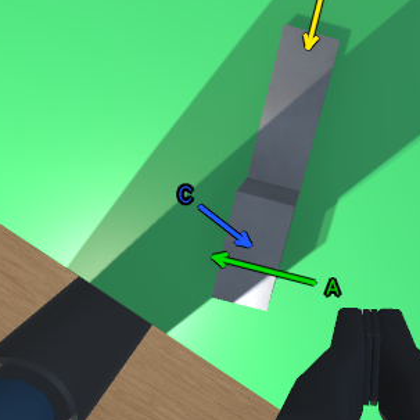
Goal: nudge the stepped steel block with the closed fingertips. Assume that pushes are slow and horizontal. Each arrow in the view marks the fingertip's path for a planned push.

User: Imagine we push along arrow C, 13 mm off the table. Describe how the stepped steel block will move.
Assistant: It slides, and turns counterclockwise by about 20° (seen from above).
